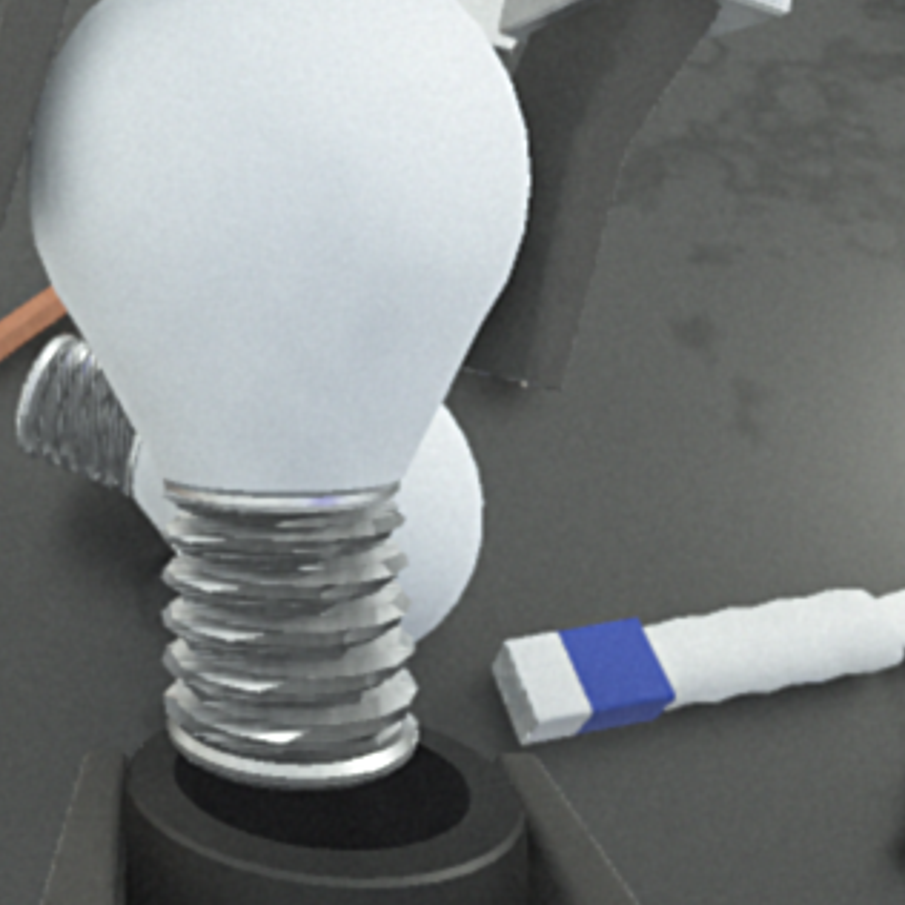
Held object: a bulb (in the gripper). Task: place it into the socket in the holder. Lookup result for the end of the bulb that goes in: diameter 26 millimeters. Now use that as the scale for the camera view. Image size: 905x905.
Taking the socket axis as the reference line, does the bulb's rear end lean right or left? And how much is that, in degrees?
1 deg left

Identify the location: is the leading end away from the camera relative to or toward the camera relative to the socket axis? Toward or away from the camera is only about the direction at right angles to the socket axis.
away

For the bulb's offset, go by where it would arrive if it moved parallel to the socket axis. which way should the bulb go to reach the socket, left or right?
right

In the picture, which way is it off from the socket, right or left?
left

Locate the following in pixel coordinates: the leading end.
[289, 735]

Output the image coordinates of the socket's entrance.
[318, 773]

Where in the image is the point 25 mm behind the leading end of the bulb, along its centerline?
[280, 481]

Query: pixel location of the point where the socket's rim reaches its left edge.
[174, 761]

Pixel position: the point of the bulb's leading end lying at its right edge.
[408, 741]

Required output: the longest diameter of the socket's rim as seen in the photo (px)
300

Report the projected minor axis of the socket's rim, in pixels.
130

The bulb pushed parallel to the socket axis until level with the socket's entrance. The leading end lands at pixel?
[289, 739]

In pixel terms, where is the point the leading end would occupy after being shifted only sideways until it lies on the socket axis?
[317, 768]

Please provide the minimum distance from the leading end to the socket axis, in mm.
7.7
